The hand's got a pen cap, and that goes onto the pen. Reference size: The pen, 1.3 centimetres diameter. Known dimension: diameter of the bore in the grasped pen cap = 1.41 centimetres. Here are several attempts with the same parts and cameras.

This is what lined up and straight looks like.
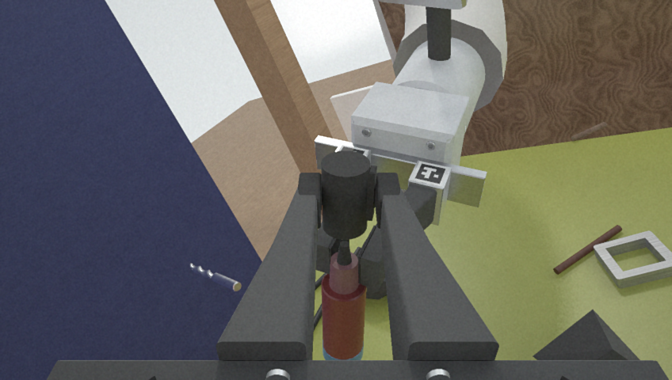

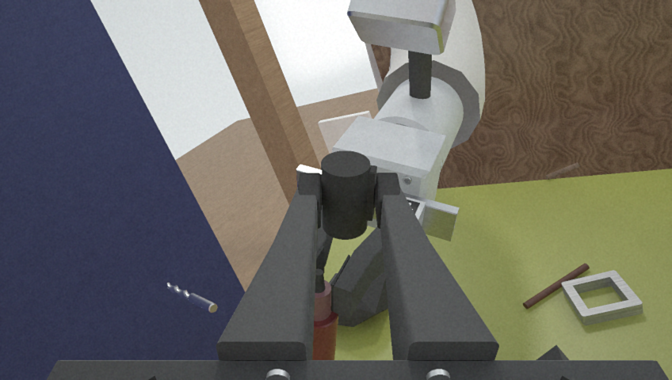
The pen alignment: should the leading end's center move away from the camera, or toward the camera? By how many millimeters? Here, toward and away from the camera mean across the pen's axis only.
1.1 mm toward
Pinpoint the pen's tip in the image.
(318, 272)
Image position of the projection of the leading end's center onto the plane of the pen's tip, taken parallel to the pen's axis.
(340, 271)
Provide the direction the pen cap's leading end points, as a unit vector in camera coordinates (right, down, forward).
[0.00, 0.81, 0.58]

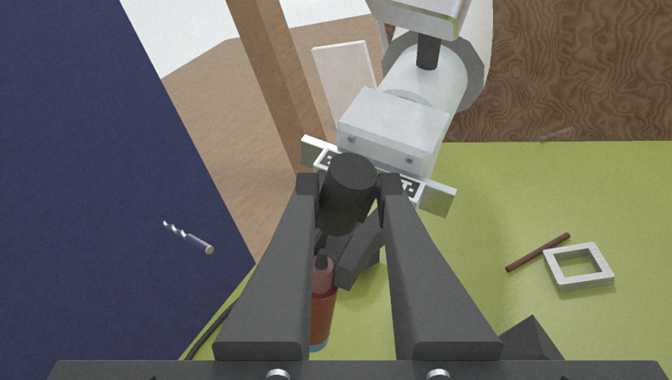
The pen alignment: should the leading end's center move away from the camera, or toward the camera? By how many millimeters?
5.6 mm away
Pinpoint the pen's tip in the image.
(323, 251)
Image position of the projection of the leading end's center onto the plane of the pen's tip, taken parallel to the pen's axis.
(327, 262)
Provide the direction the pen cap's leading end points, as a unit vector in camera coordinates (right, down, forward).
[-0.24, 0.64, 0.73]

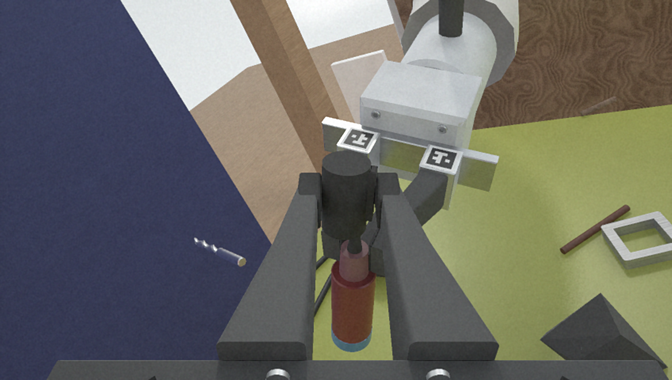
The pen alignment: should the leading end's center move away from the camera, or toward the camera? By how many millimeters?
1.1 mm away
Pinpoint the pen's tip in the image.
(355, 232)
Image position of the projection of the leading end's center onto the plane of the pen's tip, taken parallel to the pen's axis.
(343, 234)
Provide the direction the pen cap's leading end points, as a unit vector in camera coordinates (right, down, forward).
[-0.03, 0.83, 0.56]

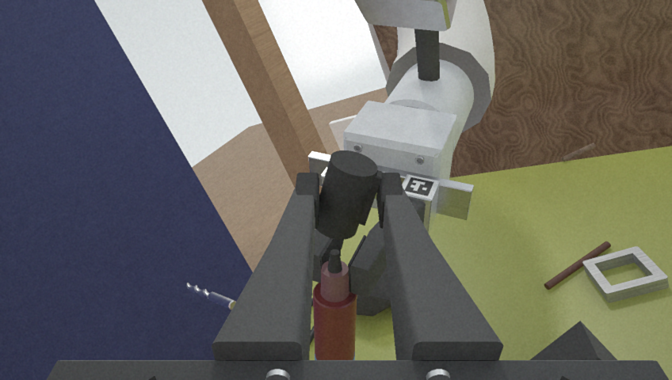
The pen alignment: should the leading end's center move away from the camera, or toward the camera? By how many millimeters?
4.7 mm away
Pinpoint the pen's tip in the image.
(334, 252)
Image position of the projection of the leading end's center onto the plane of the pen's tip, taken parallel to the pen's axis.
(334, 259)
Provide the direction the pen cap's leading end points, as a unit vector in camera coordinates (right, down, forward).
[-0.24, 0.82, 0.52]

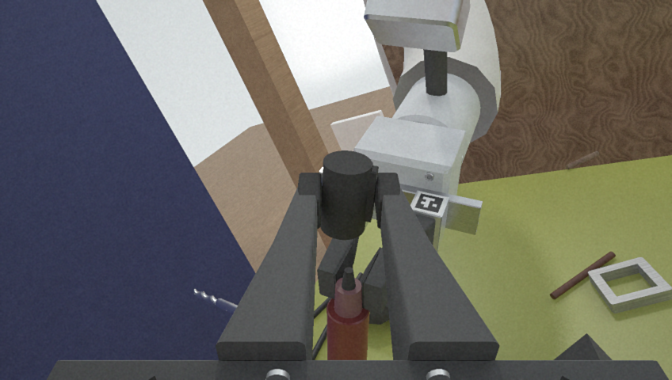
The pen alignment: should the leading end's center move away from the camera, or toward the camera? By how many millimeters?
4.5 mm away
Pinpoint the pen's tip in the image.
(348, 270)
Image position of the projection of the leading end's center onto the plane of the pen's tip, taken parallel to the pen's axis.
(342, 277)
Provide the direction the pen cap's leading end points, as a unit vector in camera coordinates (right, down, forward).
[-0.06, 0.84, 0.54]
